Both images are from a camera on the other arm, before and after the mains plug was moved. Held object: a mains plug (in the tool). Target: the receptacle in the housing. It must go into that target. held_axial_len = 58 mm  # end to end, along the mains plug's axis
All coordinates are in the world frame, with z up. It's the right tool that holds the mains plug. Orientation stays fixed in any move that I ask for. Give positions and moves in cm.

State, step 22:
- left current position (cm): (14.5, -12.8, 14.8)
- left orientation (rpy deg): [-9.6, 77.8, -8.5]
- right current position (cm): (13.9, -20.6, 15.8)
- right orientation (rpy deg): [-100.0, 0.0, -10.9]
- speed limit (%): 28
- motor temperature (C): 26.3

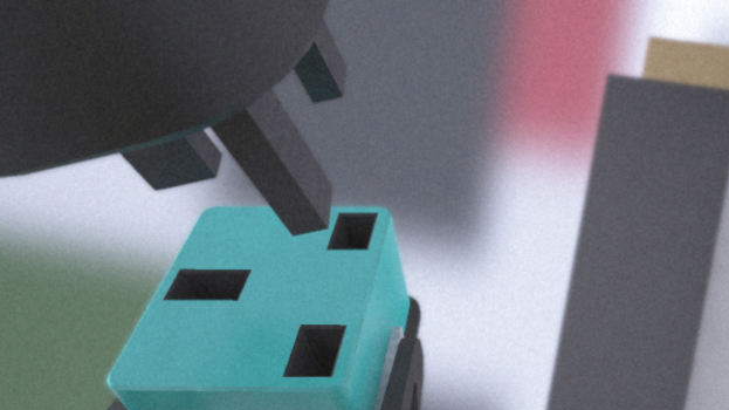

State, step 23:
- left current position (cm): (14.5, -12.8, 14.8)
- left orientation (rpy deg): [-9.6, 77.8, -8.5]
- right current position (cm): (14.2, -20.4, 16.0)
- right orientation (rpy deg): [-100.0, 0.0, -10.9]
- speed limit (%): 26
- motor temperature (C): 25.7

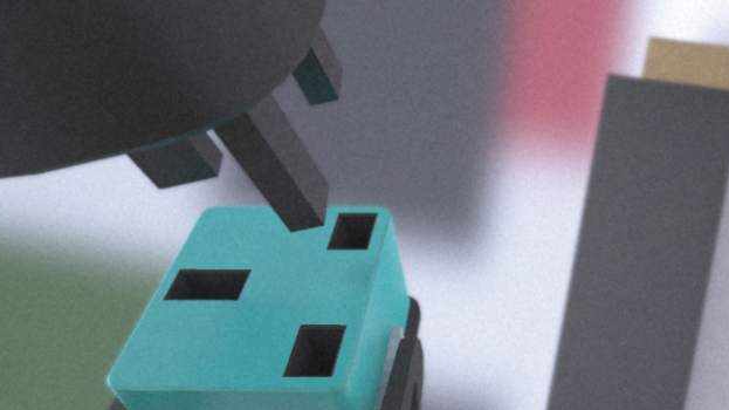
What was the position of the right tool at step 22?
(13.9, -20.6, 15.8)
